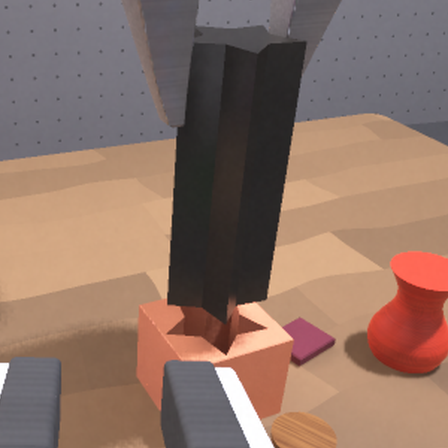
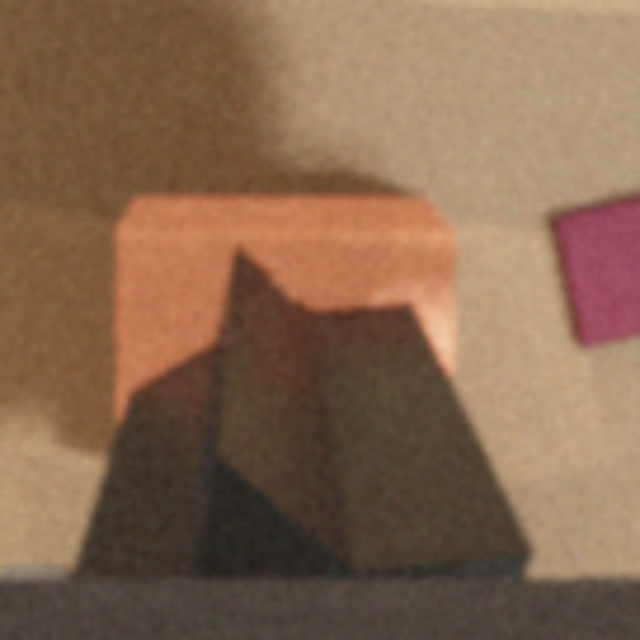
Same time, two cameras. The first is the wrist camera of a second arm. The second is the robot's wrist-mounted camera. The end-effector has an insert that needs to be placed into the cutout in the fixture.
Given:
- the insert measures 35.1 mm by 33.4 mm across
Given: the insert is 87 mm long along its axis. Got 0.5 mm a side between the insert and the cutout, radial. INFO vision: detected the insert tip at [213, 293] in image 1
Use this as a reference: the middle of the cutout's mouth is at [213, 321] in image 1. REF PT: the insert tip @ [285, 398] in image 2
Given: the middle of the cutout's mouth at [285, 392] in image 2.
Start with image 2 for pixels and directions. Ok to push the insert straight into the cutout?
Not yet. Shift the insert 1.9 mm toward the bottom of the picture. Then slide it straight in.
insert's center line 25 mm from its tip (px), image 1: [220, 231]
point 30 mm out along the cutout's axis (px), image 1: [221, 249]
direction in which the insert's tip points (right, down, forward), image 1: [-0.02, 0.85, 0.53]
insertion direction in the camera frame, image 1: [-0.02, 0.85, 0.53]
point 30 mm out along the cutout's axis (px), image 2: [289, 459]
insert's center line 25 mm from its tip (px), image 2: [289, 456]
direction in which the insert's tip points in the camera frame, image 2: [0.00, -0.23, 0.97]
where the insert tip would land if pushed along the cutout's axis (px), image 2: [284, 377]
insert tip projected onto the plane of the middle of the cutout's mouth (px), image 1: [211, 318]
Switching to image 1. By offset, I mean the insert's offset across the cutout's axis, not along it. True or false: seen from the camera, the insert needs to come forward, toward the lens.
True
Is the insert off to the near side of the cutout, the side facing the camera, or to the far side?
far
